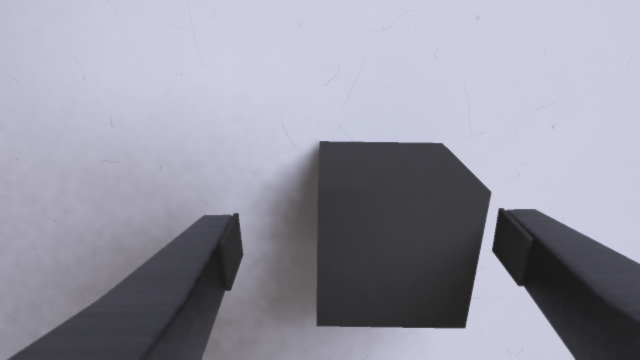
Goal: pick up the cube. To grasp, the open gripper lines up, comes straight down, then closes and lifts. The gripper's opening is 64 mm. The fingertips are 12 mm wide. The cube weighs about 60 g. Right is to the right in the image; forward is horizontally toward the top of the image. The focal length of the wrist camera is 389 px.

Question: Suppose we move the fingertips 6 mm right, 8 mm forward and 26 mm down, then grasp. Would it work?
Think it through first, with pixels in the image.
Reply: Open fingertips: (275, 169) and (485, 165)
Their height above the table: 12 mm
Way in: clear.
The fingers overlap it by 29 mm from their tips.
Width at the pads: 40 mm
Once gripped, the pads press on it head-on.
Weight: about 60 g
Center of mass: (385, 225), 18 mm horizontally from the middle of where it's gripped
The pads can hold that.
Answer: Yes.

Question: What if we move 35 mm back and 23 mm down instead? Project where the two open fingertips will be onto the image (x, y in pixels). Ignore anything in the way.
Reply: (262, 290) and (449, 287)

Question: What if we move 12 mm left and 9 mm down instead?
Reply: (205, 217) and (437, 212)

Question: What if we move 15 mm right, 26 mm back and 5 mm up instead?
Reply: (301, 329) and (543, 326)

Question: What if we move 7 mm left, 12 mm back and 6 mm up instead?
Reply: (211, 286) and (466, 282)

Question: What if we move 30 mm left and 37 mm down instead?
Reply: (175, 179) and (361, 175)
